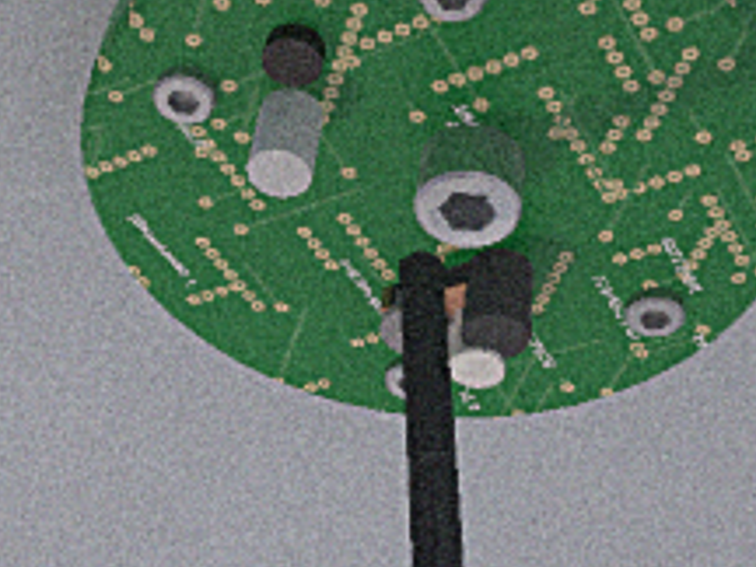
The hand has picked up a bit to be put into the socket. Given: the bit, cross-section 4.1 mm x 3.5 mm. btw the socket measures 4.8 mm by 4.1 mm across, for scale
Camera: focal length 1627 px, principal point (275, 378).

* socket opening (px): (467, 213)
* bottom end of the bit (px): (421, 265)
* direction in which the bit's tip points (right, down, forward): [0.02, -0.73, 0.68]
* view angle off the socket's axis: 45°
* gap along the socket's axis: 4.2 mm
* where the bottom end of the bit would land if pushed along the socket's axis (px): (425, 228)
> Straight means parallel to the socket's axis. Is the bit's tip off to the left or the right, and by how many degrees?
The left, 7°
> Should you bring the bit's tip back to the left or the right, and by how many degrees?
The right, 7°
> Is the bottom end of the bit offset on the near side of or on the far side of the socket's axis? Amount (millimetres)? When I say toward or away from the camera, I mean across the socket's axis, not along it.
far side, 2.2 mm
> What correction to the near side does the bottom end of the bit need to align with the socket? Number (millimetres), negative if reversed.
+2.2
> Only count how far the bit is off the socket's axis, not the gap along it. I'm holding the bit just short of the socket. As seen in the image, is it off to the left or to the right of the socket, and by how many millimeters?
To the left, 3.2 mm
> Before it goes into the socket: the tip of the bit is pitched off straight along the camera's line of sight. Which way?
Away from the lens
